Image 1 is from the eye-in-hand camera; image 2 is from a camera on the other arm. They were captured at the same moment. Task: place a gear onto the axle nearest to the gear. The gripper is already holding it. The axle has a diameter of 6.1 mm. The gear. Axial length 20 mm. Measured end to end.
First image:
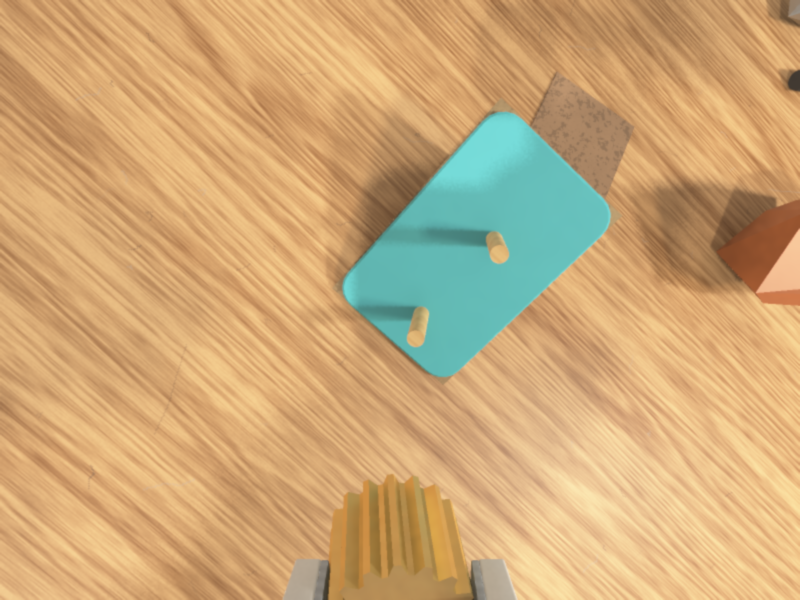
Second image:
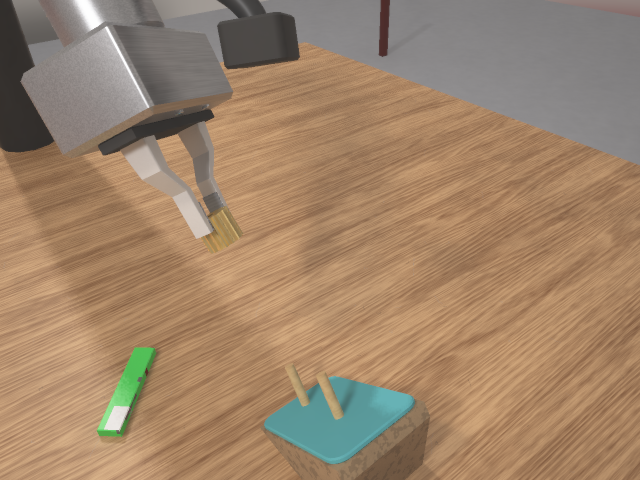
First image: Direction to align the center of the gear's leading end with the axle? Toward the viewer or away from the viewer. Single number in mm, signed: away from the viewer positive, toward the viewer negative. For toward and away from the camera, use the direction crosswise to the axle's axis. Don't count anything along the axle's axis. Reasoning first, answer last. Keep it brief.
The first image: leading end at (394, 525), axle at (415, 338)
The second image: leading end at (226, 243), axle at (289, 365)
Let g be the gap along the axis, d the offset away from the first image's camera, and s the offset to the right in the first image
s ≈ 3.7 mm
In the first image it looks 35.2 mm out along the axis: 0.37 g + 0.93 d - 0.03 s = 35.2
In the second image it looks 83.4 mm out along the axis: 0.95 g + 0.19 d - 0.24 s = 83.4
Solving: g = 88.1 mm, d = 2.9 mm
So: -2.9
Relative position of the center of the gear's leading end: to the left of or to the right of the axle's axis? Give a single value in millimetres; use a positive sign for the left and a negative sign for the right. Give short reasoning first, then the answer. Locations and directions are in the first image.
Leading end at (394, 525), axle at (415, 338)
Gap along the axis ≈ 88.1 mm
Pushed straight on, it lands at (424, 348)
Its miss has a component of 10.5 px to the right
Scale that way ≈ 2.85 px/mm
Offset = 10.5 / 2.85 = 3.7 mm
So: -3.7
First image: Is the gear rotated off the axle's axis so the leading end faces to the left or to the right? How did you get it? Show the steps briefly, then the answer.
Leading end at (394, 525)
10 mm back along its center line: (397, 569)
If it were straight, that would be at (386, 567)
The difference has a component of 10.9 px to the right
At about 5.89 px/mm, that's 10.9 / 5.89 = 1.9 mm
Its tail end leans asin(1.9 / 10) = 11° that way, so its leading end points to the left
So: left
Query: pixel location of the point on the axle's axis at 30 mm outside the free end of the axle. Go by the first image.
(407, 375)
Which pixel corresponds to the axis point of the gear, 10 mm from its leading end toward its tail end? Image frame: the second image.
(218, 229)
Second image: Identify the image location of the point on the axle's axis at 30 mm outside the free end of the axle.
(270, 323)
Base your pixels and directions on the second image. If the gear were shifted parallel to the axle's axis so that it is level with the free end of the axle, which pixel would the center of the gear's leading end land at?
(282, 369)
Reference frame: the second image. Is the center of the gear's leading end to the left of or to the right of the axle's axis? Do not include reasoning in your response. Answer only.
left
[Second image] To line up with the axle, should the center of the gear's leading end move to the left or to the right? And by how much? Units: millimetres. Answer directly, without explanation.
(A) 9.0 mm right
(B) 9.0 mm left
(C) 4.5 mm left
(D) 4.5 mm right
D
